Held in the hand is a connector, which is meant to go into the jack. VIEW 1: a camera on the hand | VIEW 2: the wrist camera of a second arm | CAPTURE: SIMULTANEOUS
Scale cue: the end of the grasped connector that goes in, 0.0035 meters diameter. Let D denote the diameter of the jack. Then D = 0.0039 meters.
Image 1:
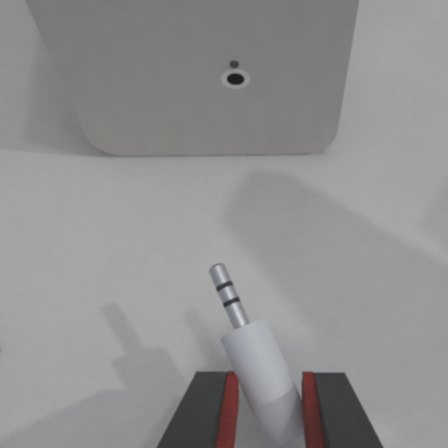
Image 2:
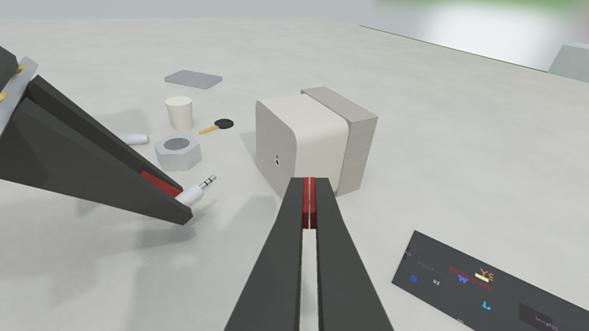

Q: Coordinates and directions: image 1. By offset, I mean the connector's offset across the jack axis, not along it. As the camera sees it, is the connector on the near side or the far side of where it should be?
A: the far side
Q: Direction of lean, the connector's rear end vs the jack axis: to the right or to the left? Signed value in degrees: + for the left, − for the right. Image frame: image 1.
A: -25
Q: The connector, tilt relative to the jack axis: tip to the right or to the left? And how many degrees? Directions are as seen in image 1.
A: left, 25°
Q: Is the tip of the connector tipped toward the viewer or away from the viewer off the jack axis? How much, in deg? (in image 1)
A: toward, 10°
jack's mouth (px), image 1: [235, 79]
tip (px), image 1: [215, 265]
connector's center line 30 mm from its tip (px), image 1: [276, 404]
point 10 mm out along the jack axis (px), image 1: [234, 117]
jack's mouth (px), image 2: [277, 162]
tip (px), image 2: [215, 176]
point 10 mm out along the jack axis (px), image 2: [264, 165]
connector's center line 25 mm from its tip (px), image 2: [184, 200]
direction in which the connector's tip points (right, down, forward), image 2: [0.58, -0.58, 0.57]
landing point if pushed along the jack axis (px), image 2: [275, 160]
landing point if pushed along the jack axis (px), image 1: [221, 81]
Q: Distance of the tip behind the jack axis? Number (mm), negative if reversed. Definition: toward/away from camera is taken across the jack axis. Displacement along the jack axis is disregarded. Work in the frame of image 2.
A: 2.8
